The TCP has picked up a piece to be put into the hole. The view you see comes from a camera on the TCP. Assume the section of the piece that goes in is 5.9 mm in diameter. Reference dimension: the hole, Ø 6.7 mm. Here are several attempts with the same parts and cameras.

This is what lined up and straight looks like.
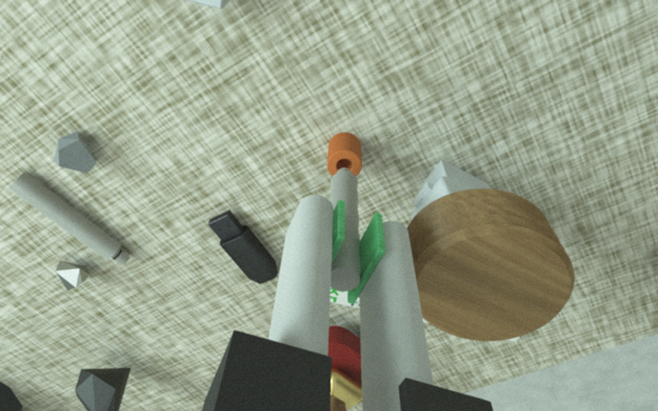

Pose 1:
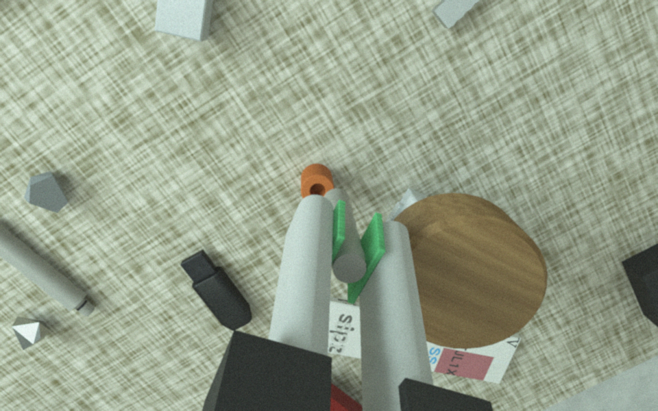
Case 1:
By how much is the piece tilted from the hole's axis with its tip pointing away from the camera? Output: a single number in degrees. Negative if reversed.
0.0
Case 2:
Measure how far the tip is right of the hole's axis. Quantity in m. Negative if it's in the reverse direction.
+0.0070
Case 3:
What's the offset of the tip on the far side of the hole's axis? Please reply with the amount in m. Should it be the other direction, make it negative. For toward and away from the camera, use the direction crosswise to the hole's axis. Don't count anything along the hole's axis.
-0.0005
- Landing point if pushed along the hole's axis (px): (333, 187)
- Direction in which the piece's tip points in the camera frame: [-0.06, -0.36, 0.93]

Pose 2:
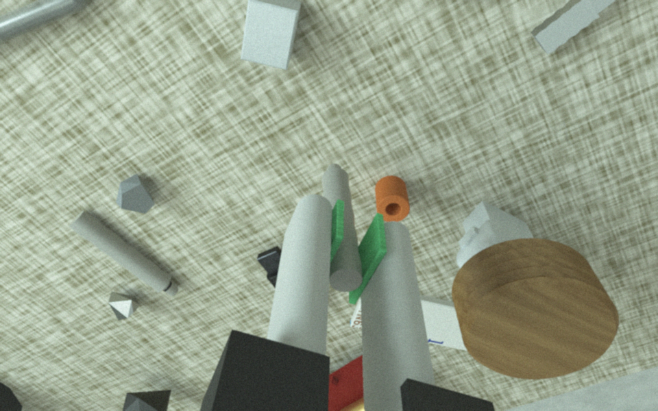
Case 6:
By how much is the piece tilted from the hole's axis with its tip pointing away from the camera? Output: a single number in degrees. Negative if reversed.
-2.7
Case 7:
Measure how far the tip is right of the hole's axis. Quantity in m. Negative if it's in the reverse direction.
-0.0237
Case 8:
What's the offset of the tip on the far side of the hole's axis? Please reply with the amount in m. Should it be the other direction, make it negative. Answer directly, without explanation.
-0.0255
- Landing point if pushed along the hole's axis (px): (334, 162)
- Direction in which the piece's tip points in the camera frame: [-0.05, -0.59, 0.80]

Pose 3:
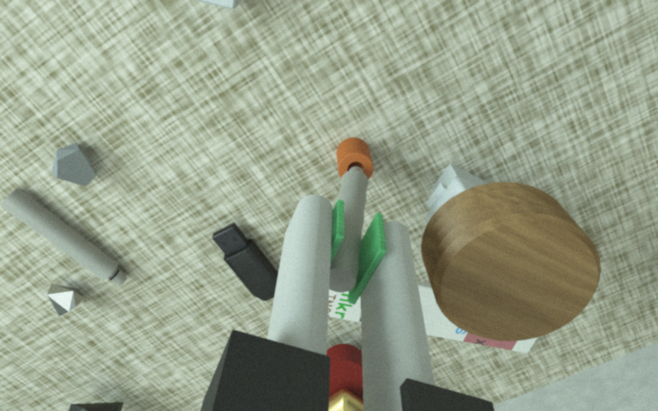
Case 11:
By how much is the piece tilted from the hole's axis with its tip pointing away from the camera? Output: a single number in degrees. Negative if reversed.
-4.4
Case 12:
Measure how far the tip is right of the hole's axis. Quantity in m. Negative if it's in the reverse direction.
+0.0001
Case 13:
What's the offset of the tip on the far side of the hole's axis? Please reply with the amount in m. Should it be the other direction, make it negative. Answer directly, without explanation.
-0.0001
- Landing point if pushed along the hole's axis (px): (356, 169)
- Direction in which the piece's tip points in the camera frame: [0.13, -0.58, 0.81]

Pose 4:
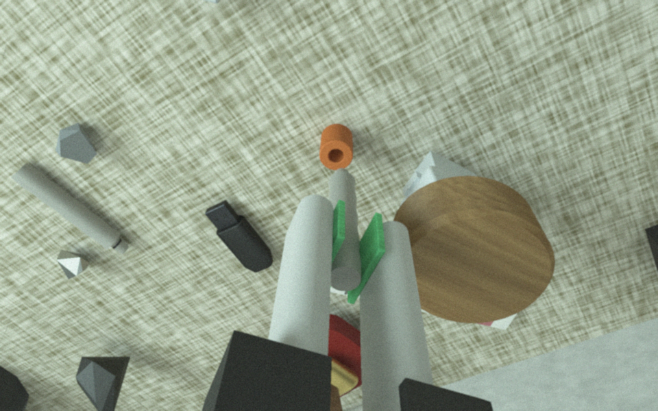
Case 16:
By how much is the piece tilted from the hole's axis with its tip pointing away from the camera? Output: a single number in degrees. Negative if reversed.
+0.3
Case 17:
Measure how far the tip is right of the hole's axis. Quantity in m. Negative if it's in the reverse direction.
+0.0025
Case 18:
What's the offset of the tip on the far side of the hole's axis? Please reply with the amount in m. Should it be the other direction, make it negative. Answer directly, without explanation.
+0.0001
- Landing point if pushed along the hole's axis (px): (342, 156)
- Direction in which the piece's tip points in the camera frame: [0.01, -0.56, 0.83]

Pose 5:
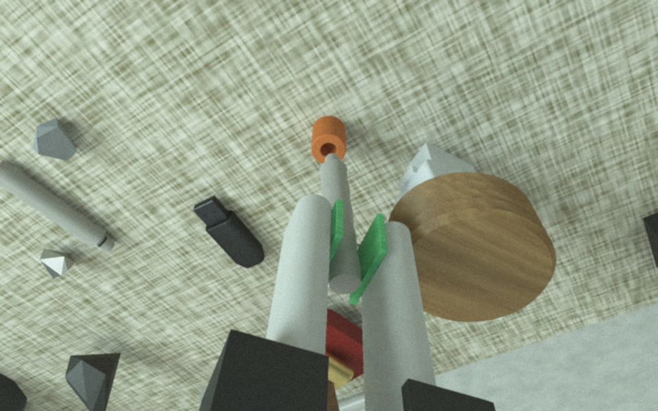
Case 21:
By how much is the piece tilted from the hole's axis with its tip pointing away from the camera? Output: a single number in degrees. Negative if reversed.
-6.2
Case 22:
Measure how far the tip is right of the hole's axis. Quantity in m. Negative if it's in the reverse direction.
+0.0014
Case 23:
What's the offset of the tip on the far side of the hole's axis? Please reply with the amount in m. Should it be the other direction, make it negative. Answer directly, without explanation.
-0.0013
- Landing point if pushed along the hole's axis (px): (332, 147)
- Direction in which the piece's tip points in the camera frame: [-0.06, -0.68, 0.73]

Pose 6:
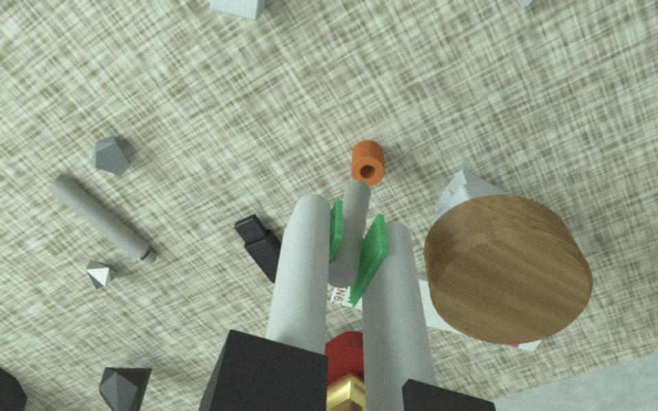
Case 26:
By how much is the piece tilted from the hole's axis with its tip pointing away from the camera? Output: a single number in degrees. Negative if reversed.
+4.7
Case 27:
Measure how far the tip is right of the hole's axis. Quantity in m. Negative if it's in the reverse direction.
-0.0034
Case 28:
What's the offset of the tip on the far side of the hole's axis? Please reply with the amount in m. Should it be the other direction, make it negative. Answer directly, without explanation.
-0.0005
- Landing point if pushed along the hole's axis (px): (359, 171)
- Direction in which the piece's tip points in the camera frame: [0.15, -0.46, 0.88]

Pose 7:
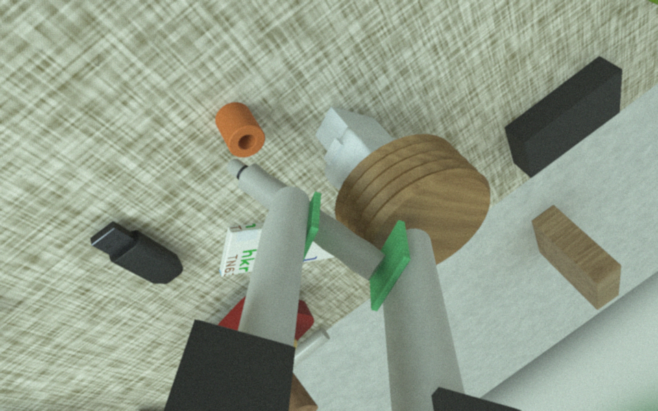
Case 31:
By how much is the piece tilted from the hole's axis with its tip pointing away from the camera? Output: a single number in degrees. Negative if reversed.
-20.4
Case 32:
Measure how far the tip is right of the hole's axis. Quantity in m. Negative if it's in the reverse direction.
-0.0088
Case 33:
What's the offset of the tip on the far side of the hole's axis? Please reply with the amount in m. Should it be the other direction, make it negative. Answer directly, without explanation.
-0.0037
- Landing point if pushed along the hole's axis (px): (222, 146)
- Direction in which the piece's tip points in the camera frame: [-0.80, -0.55, 0.25]
